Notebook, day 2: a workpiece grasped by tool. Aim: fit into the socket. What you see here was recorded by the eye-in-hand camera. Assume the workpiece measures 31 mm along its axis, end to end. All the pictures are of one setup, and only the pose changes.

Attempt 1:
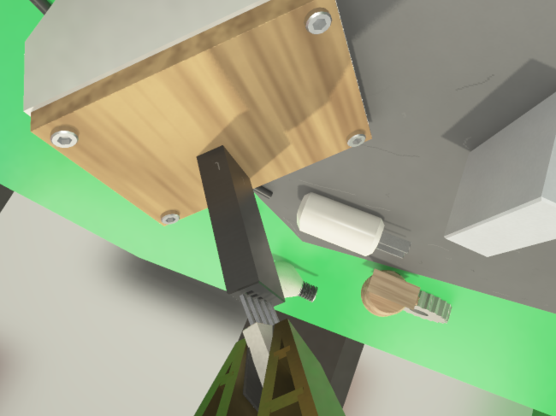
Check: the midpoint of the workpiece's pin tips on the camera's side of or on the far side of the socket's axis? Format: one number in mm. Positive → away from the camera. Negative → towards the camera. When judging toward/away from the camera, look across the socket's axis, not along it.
-2.2
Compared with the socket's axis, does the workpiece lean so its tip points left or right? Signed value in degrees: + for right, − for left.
-7
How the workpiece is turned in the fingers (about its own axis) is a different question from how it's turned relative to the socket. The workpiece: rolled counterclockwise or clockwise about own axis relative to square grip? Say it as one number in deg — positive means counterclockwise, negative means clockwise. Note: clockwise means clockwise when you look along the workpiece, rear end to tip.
6
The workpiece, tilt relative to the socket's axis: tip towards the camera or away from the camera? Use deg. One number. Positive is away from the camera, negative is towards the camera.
3
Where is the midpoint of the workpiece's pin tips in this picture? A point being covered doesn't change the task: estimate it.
(256, 299)

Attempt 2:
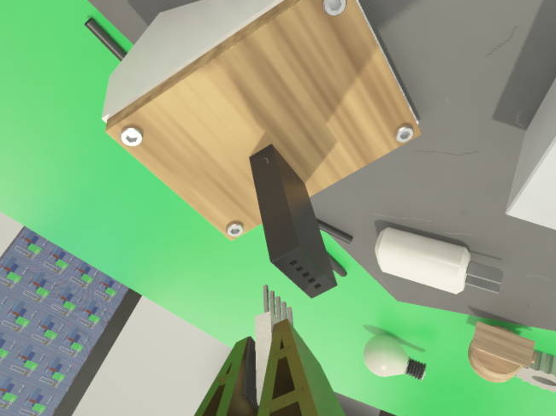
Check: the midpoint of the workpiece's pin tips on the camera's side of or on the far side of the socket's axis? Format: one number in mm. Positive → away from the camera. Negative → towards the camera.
3.1
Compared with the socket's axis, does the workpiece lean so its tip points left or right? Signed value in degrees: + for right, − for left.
7
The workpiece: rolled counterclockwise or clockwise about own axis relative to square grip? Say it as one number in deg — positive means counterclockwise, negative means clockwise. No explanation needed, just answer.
0
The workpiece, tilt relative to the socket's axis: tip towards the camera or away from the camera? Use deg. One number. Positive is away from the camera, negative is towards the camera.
-3
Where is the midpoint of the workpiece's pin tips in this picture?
(277, 297)

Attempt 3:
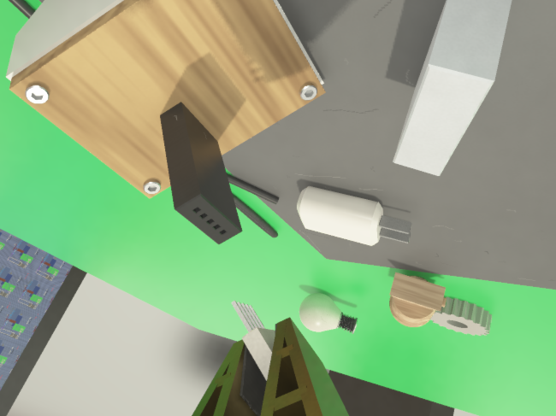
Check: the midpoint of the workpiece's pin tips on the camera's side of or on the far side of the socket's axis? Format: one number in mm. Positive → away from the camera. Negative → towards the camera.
4.3
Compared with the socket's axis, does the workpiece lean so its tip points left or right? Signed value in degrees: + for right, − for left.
-17
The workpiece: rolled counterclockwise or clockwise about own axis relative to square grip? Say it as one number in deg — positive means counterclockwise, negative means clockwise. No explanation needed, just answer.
-8
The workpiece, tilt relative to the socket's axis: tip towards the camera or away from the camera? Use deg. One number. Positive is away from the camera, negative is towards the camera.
-15
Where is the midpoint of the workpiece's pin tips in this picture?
(241, 304)

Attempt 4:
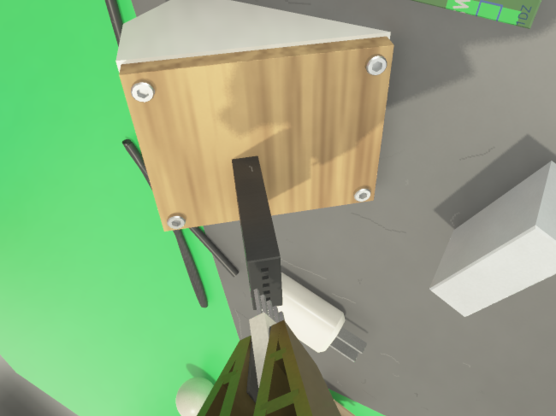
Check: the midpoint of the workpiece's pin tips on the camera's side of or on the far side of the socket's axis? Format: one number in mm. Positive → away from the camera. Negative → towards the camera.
0.2
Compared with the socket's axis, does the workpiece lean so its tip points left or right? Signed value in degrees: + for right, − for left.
0
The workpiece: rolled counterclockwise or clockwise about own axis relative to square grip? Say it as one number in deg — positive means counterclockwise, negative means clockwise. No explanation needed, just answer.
0
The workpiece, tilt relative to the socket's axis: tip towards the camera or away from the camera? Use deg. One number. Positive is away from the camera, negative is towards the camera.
0
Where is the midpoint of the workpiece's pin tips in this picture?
(269, 301)

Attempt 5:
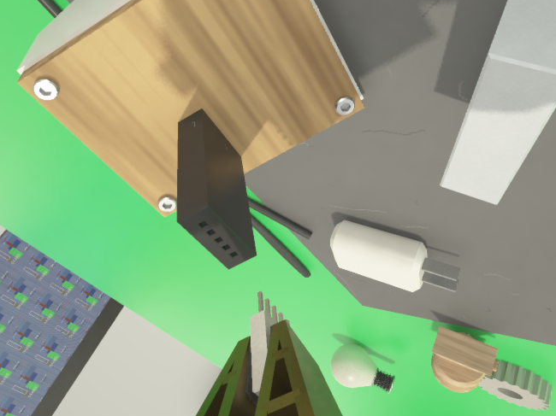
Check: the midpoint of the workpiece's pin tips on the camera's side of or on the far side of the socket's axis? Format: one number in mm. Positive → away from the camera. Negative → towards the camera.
24.3
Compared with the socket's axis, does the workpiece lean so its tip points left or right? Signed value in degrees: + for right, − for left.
4
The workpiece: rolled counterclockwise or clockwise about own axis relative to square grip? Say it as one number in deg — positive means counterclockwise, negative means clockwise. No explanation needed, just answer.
3
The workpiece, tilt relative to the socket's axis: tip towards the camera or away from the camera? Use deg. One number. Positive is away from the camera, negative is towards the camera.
8
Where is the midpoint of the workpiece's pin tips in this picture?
(273, 306)

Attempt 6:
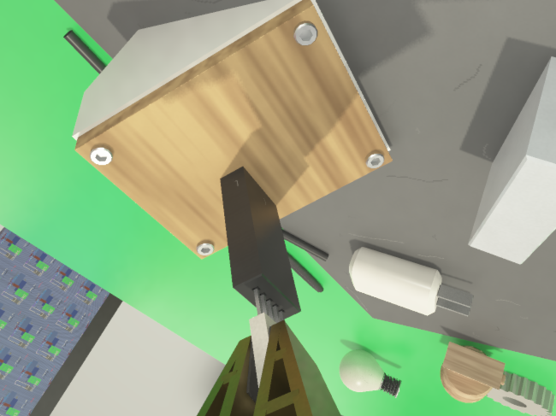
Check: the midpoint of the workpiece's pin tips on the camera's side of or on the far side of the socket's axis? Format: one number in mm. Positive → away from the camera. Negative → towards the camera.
0.0
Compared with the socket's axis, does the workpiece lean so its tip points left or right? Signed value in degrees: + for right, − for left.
0
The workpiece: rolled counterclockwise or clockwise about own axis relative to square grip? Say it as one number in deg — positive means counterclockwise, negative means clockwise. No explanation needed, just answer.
0
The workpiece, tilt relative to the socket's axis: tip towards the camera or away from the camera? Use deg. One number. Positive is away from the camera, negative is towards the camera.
0
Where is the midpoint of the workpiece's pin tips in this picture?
(269, 301)

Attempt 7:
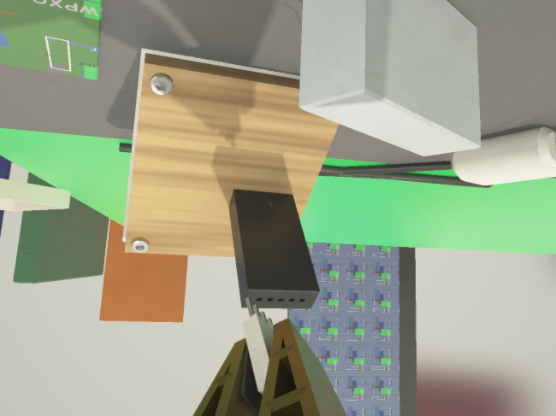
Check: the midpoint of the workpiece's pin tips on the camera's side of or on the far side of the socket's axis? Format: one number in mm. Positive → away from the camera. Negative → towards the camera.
-8.1
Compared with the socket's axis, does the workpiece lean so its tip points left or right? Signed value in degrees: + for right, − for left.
-5
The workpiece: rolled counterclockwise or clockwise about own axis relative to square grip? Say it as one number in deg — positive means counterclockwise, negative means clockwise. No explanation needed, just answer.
3
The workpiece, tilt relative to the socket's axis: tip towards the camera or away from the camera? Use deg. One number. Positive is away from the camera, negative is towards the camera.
13
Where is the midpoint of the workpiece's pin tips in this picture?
(262, 312)

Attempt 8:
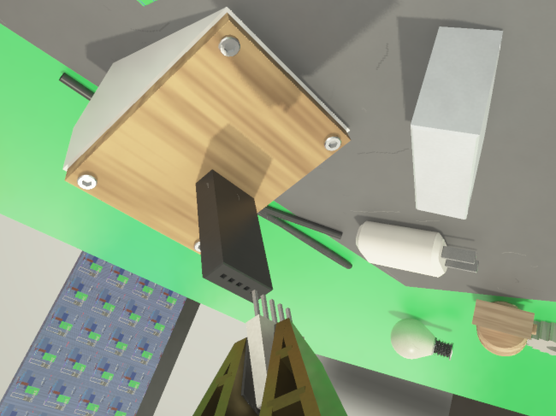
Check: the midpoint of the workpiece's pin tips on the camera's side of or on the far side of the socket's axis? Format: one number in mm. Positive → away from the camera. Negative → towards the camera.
-11.6
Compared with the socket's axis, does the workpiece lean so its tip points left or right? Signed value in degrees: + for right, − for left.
2
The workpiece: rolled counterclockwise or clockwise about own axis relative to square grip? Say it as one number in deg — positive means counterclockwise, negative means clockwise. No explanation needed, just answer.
12
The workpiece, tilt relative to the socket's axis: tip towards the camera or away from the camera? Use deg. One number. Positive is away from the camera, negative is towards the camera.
-1
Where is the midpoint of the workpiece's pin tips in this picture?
(271, 300)
